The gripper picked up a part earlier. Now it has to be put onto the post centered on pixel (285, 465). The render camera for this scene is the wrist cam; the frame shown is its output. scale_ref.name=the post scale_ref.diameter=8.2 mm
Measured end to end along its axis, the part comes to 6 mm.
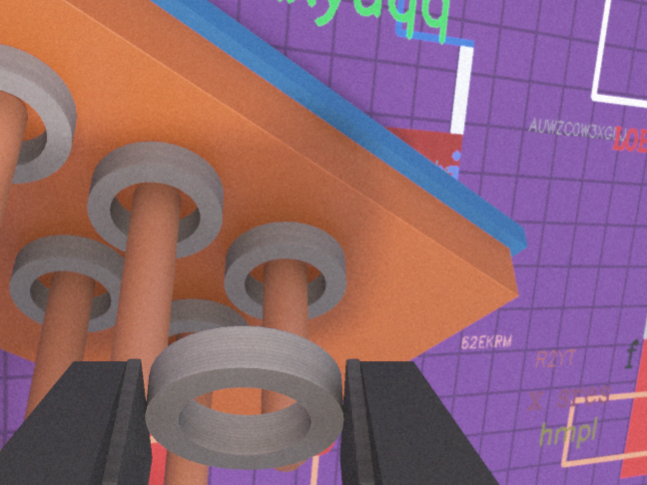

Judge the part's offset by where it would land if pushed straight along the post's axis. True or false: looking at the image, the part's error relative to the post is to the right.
False

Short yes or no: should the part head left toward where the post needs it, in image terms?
No

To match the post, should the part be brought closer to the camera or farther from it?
Farther

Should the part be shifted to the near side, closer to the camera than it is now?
No
